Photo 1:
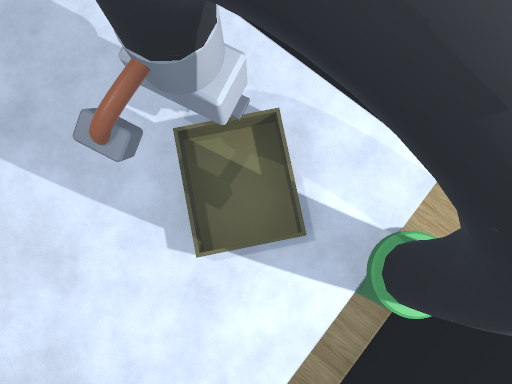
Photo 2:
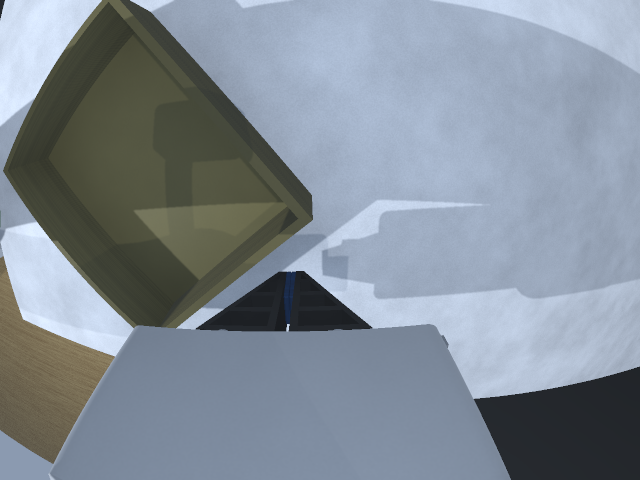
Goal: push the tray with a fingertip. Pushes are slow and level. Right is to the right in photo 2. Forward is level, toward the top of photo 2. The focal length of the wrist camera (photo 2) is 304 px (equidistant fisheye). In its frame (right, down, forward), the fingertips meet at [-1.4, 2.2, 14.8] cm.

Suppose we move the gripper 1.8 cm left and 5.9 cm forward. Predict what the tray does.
It slides, and turns counterclockwise by about 25° (seen from above).
